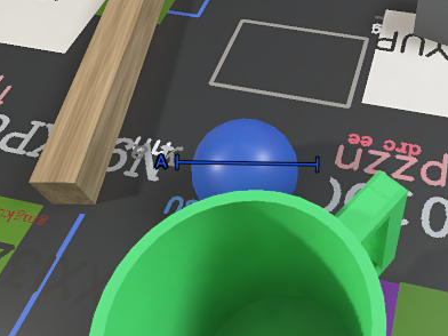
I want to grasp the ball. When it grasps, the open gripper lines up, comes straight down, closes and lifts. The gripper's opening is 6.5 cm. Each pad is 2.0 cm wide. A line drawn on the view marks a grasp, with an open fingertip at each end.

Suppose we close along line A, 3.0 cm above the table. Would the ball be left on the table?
No.
